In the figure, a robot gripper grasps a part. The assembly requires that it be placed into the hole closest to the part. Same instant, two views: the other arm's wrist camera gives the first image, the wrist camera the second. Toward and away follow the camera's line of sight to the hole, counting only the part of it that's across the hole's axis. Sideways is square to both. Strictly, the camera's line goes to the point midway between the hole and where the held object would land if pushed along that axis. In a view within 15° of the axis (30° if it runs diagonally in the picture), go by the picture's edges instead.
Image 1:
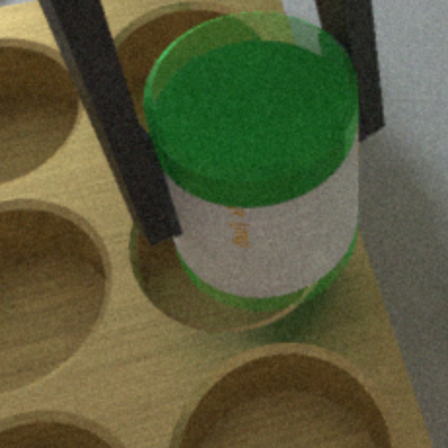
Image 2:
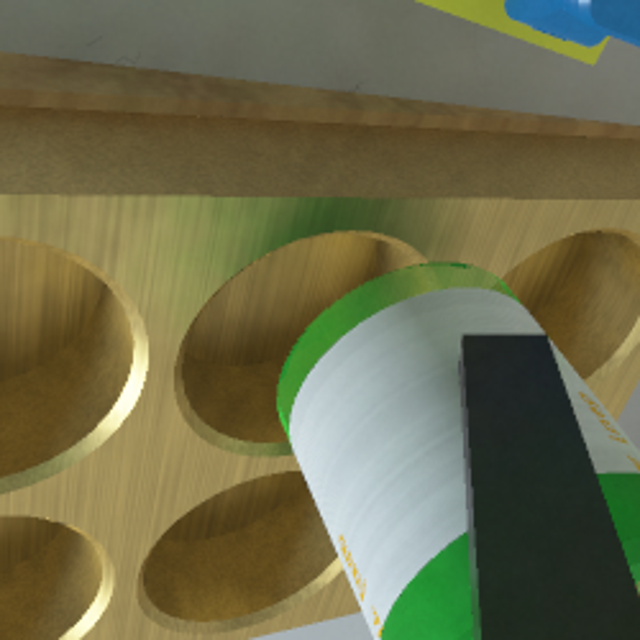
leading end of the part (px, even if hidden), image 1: [267, 229]
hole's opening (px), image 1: [231, 235]
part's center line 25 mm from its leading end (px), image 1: [261, 175]
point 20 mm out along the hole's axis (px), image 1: [227, 196]
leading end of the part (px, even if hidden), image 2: [398, 361]
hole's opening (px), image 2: [316, 353]
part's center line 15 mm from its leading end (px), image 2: [434, 421]
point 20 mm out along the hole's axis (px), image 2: [359, 426]
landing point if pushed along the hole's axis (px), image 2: [367, 315]
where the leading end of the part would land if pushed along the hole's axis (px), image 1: [268, 255]
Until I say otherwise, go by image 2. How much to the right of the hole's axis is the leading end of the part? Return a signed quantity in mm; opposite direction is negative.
12
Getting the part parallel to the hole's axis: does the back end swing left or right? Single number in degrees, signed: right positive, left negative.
3
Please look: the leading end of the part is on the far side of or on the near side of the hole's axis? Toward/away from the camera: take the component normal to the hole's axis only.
near side
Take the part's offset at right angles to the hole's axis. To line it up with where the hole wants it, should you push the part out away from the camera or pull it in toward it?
Push out
